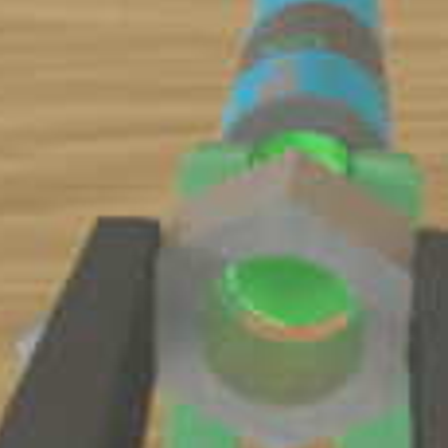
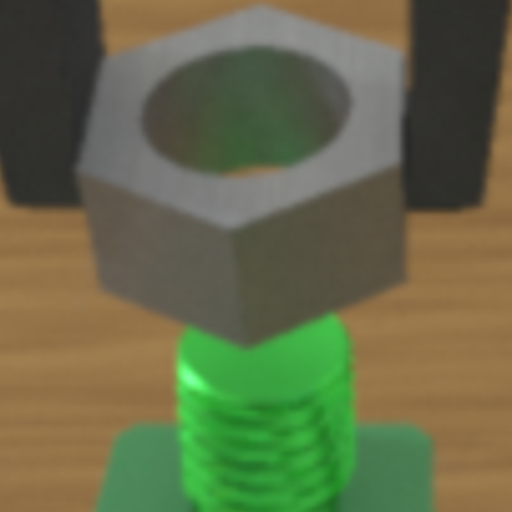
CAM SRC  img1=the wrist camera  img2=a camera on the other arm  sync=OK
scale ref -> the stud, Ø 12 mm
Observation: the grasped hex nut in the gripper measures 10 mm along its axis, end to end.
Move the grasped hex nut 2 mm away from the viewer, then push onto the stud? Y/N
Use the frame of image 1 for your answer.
No. Tilt the grasped hex nut's rear end 2.5° to the right and 6.5° toward the viewer, pivoting on its leading end. Then make that move, and push it straight on.
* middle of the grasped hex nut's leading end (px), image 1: (292, 271)
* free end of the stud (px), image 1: (295, 265)
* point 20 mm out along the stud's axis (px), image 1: (287, 358)
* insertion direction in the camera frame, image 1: [-0.04, -0.27, 0.96]
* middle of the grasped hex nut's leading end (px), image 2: (261, 231)
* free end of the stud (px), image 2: (264, 344)
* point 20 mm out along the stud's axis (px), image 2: (253, 86)
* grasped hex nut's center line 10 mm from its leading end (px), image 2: (246, 111)
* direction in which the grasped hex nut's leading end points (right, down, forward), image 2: [0.00, 0.79, 0.62]
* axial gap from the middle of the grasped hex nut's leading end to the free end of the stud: 8 mm
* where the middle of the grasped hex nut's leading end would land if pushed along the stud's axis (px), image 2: (265, 323)
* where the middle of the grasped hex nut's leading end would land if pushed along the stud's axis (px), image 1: (295, 240)
